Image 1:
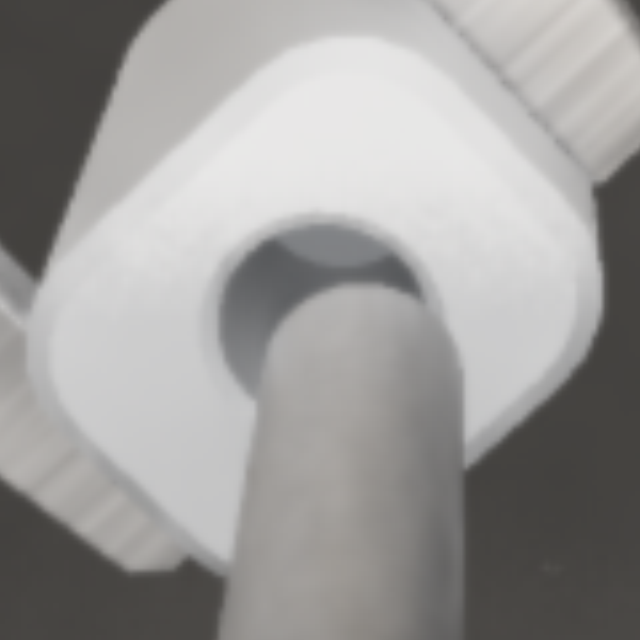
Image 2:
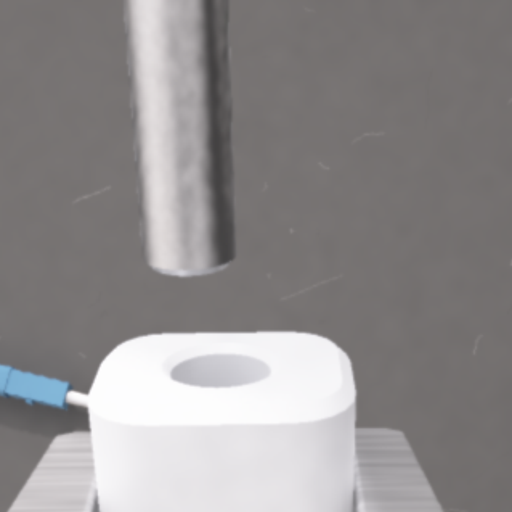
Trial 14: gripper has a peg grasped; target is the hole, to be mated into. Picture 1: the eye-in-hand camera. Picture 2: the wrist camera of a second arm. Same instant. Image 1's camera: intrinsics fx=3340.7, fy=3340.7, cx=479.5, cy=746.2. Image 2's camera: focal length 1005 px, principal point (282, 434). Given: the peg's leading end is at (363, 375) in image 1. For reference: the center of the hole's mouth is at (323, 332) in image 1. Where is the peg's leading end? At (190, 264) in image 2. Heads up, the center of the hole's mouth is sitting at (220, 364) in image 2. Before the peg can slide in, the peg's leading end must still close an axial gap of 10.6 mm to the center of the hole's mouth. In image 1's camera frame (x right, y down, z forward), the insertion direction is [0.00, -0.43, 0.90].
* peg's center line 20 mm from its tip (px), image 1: (350, 532)
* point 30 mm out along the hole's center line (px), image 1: (295, 558)
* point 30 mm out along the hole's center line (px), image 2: (207, 59)
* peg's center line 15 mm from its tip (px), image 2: (181, 108)
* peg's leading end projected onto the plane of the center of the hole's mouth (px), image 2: (195, 362)
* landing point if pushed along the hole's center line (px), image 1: (369, 305)
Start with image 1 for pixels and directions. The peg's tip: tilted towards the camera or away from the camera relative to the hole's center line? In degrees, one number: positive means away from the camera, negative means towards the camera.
0
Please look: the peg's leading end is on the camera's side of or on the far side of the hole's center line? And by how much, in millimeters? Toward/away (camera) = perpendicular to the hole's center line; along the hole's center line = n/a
1.6 mm to the camera's side
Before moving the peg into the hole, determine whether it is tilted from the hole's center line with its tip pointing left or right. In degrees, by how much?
0 deg
